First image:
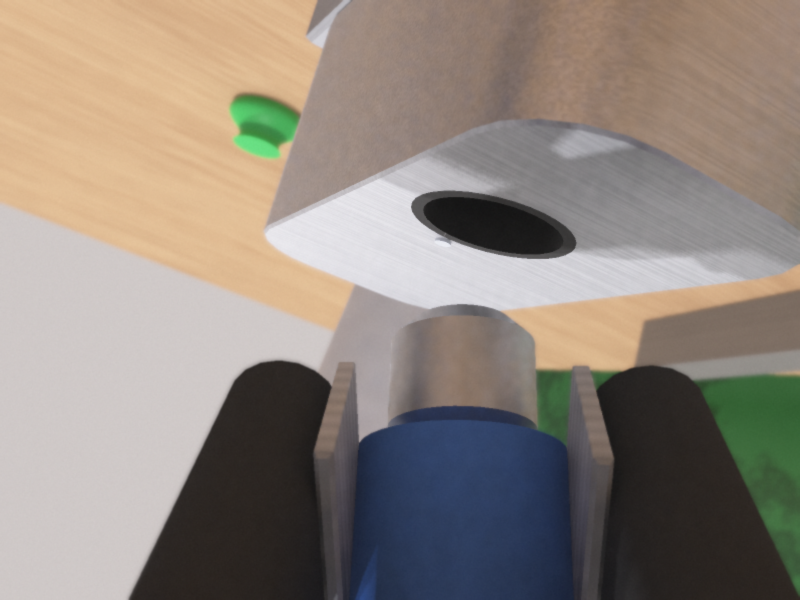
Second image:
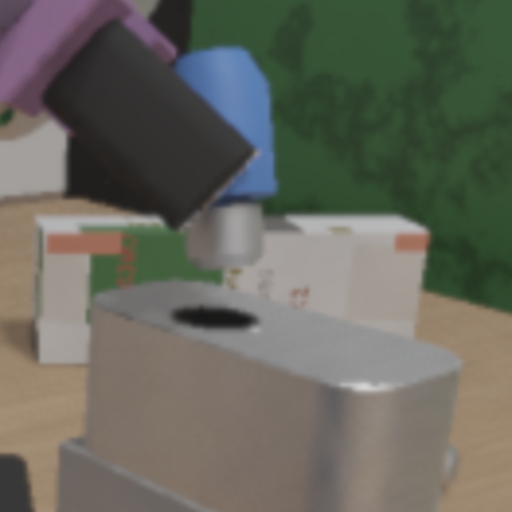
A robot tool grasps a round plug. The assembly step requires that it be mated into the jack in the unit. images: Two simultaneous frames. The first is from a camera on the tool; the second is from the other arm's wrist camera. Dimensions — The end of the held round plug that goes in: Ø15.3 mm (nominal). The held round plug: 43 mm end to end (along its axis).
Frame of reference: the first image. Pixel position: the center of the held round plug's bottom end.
(463, 325)

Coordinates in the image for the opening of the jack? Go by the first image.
(492, 227)

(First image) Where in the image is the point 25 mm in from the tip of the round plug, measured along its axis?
(460, 563)

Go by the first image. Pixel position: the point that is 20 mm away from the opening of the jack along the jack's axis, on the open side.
(446, 403)

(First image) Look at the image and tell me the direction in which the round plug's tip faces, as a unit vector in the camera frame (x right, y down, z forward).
[0.04, -0.90, 0.43]

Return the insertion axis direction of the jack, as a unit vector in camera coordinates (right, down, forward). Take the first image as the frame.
[0.26, -0.94, 0.22]

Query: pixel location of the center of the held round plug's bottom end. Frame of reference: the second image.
(226, 267)

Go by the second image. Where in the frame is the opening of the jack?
(214, 318)

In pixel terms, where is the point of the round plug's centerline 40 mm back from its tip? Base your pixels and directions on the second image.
(212, 70)

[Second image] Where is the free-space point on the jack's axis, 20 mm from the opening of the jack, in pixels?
(222, 223)

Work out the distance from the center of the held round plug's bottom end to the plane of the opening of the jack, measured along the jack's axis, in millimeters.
11.1 mm

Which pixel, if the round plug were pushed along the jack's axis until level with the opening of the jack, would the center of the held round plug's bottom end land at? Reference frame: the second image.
(221, 319)

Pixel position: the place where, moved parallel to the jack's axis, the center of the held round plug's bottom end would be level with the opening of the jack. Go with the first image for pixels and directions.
(487, 230)

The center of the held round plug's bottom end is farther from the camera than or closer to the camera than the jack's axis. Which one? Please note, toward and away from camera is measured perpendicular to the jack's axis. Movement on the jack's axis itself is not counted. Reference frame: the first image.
Farther

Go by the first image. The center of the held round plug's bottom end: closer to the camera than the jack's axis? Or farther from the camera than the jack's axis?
Farther

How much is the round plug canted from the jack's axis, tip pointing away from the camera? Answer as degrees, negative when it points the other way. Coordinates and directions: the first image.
12

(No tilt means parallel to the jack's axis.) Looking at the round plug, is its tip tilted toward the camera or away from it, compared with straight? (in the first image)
away

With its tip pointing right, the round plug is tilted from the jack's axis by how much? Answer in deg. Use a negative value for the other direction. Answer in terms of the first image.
-13

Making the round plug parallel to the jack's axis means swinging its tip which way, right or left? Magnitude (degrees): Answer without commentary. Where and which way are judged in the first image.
Right, 13 degrees

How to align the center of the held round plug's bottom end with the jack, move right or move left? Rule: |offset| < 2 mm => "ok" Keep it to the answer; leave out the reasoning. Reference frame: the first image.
ok
